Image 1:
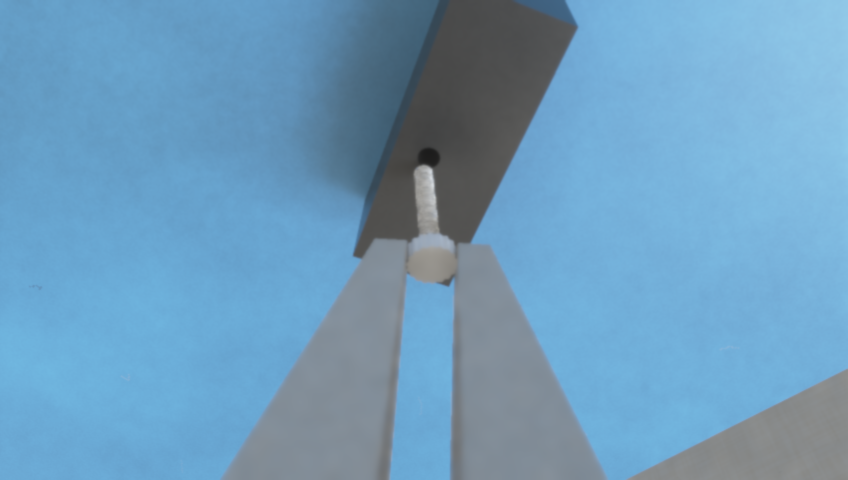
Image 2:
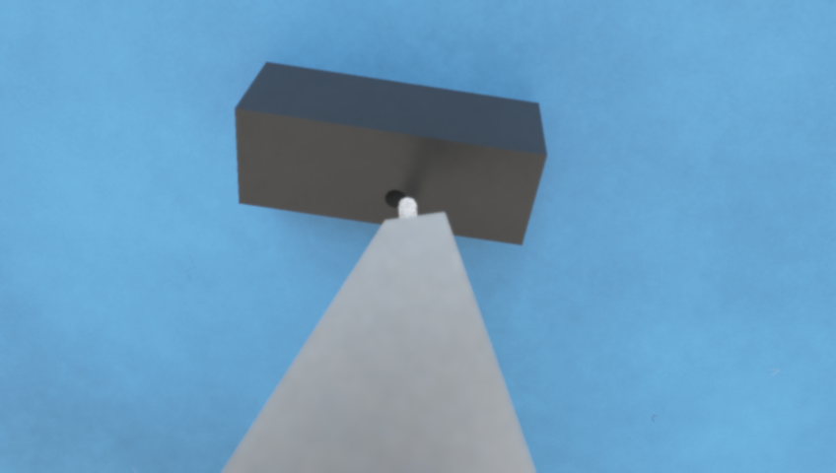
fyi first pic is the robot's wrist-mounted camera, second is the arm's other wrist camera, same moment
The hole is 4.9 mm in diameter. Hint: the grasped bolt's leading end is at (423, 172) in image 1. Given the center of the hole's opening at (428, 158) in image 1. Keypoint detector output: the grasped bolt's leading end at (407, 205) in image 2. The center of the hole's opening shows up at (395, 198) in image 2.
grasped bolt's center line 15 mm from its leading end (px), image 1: (427, 217)
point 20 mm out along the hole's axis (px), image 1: (425, 206)
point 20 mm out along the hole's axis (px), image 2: (385, 252)
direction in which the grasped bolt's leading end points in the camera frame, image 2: [-0.04, -0.49, 0.87]
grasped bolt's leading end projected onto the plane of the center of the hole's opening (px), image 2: (408, 201)
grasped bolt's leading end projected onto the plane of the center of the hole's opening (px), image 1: (423, 169)

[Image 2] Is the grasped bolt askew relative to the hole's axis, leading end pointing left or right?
left

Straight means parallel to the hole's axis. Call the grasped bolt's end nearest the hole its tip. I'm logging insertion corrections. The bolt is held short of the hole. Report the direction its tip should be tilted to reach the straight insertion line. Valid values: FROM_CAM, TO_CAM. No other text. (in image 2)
TO_CAM

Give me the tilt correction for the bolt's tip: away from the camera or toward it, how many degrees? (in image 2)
Toward the camera, 8°

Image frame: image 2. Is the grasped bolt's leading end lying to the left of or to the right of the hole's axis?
right
